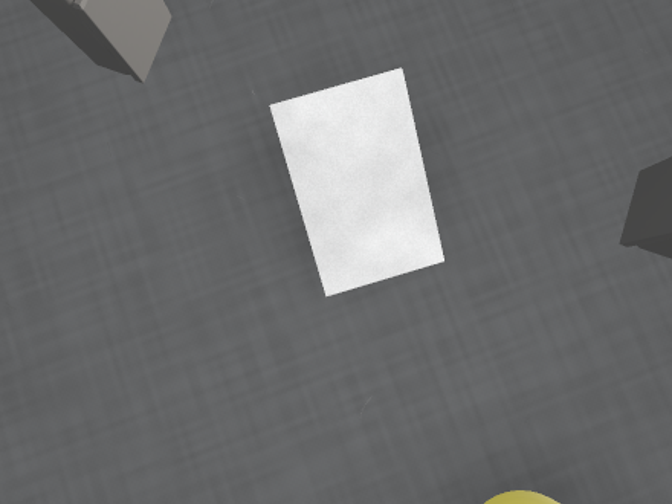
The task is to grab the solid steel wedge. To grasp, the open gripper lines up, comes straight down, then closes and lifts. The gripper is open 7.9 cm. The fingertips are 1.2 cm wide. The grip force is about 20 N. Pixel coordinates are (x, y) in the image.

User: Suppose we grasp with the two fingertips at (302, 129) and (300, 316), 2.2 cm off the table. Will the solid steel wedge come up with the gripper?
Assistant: No
